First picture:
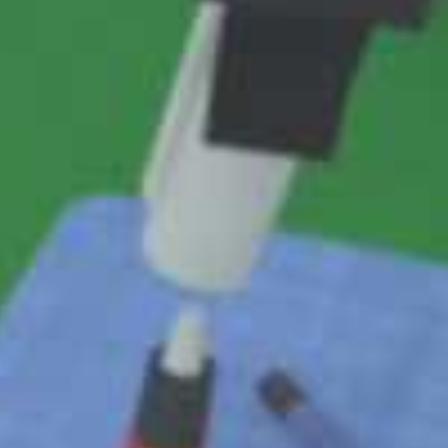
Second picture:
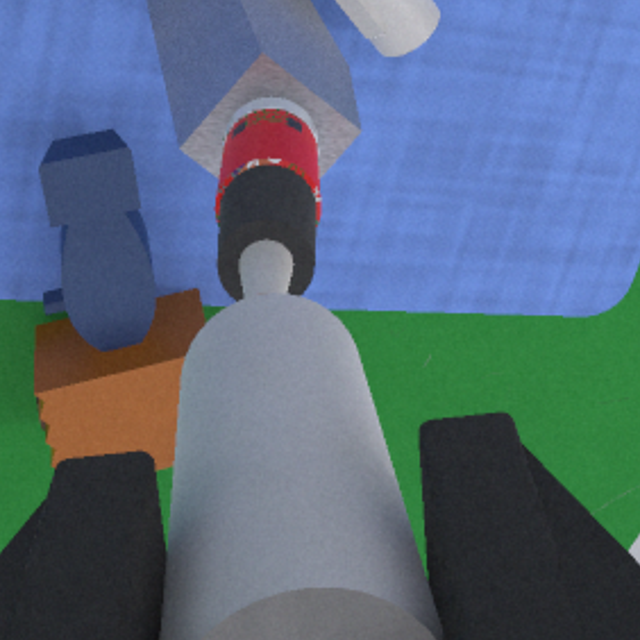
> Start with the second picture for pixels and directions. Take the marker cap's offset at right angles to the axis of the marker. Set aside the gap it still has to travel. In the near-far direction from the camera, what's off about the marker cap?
It's too far from the camera.

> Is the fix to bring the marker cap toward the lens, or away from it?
Toward the lens, 1 mm.

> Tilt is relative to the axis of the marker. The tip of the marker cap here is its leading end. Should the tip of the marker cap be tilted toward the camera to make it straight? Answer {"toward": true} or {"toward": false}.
{"toward": true}

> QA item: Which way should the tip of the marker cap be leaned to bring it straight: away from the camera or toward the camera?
The tip should be leaned 7.8° toward the camera.

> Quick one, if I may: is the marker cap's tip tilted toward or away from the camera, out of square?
Away

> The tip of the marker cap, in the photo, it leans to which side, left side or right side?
left

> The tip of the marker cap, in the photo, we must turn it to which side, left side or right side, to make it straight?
right

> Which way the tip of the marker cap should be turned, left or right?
It should be turned to the right.

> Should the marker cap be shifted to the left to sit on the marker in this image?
Yes

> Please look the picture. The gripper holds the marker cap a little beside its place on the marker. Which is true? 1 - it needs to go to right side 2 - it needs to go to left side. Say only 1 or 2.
2

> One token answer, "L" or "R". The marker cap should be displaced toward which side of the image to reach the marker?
L
